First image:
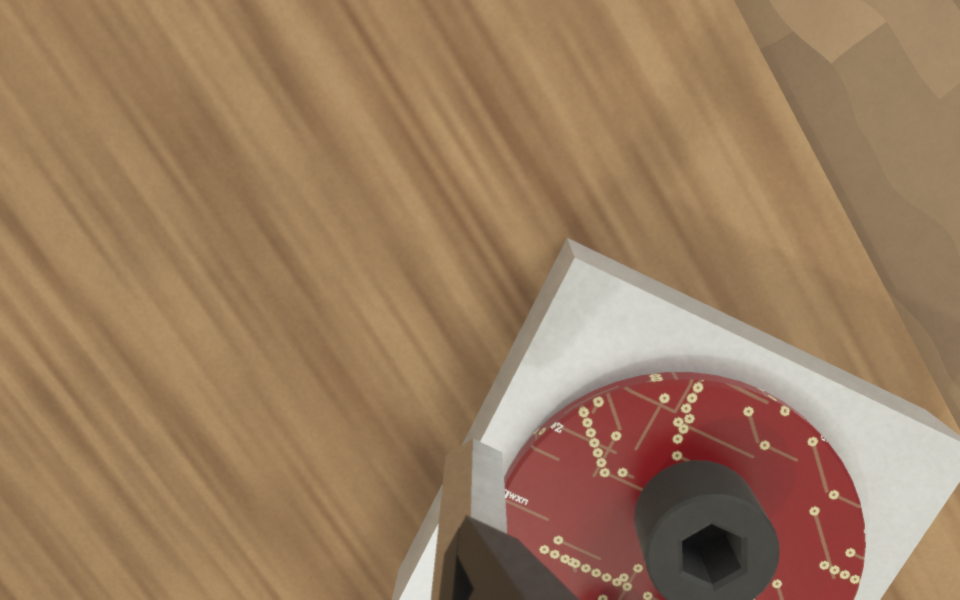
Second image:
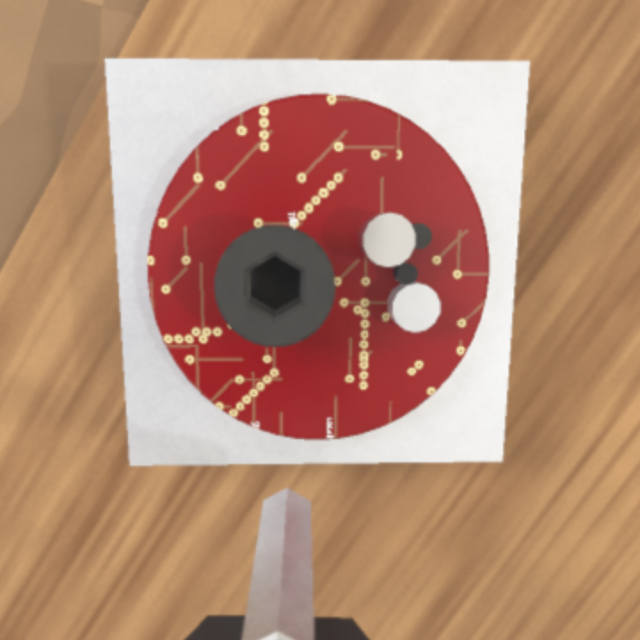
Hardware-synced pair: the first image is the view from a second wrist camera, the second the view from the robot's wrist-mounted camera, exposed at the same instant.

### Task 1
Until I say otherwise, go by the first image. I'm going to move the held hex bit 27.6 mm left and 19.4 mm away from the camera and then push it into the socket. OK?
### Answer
No. That move goes the wrong way. Tilt the held hex bit's back end 2.1° left, pivoting on its tip. Shift the held hex bit 27.6 mm right and 19.4 mm away from the camera. Then push it straight in.
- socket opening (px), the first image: (712, 556)
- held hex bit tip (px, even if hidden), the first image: (475, 467)
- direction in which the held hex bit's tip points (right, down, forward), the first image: [0.00, -0.21, 0.98]
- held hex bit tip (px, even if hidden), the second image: (286, 512)
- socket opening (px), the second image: (275, 287)
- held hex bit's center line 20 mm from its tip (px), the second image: (283, 573)
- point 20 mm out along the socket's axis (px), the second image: (274, 302)
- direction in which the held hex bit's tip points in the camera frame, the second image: [0.00, -0.21, 0.98]
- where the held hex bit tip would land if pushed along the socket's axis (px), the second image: (286, 507)
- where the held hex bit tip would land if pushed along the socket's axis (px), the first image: (475, 460)
